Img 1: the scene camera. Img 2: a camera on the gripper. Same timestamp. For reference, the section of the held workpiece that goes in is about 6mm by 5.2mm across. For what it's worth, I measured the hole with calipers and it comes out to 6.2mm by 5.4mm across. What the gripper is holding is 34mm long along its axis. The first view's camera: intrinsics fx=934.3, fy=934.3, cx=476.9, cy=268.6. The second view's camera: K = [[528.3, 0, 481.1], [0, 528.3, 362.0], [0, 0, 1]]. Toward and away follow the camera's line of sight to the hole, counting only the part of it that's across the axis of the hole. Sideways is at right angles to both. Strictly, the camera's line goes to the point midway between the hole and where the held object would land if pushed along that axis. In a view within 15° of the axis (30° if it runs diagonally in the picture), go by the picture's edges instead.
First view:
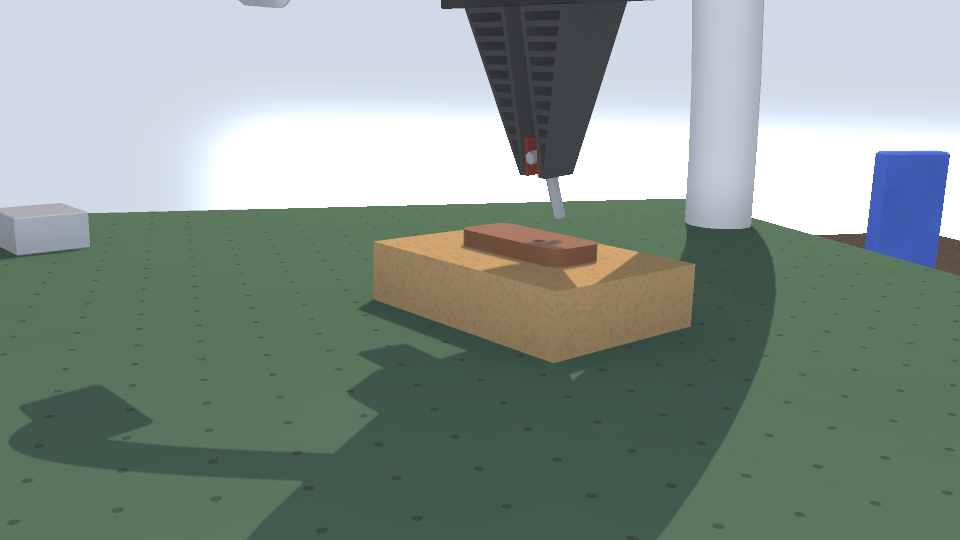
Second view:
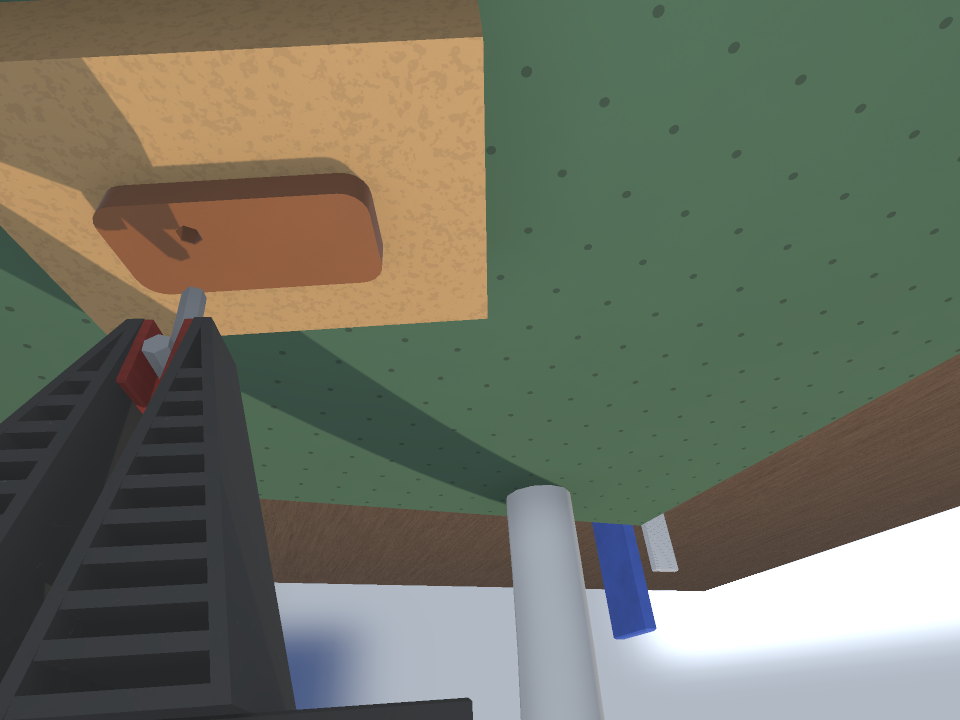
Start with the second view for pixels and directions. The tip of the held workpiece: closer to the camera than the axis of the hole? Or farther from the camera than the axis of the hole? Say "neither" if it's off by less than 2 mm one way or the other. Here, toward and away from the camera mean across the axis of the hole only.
Farther
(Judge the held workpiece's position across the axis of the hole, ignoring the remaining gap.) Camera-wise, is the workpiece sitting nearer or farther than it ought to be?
farther
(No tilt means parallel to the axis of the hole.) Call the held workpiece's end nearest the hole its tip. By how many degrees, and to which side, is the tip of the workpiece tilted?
3° to the left
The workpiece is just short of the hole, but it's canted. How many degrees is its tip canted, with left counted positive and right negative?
+3°
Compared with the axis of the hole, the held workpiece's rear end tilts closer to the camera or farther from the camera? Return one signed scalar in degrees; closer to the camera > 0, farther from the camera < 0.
13
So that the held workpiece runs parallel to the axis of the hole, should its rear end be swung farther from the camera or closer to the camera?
Farther
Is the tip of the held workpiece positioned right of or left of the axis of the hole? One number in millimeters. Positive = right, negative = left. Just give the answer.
6
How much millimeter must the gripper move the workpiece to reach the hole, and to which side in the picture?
6 mm to the left
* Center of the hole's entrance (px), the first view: x=539, y=240
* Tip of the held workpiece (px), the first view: x=559, y=218
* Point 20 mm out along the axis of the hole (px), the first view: x=540, y=198
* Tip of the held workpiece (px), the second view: x=194, y=294
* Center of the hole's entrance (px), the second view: x=188, y=235
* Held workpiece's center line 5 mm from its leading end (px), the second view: x=192, y=306
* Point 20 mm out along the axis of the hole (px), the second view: x=167, y=292
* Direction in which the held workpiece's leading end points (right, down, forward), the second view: [-0.24, -0.70, 0.68]
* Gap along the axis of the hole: 10 mm
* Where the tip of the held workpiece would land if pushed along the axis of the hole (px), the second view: x=203, y=268
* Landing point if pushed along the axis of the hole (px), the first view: x=558, y=238
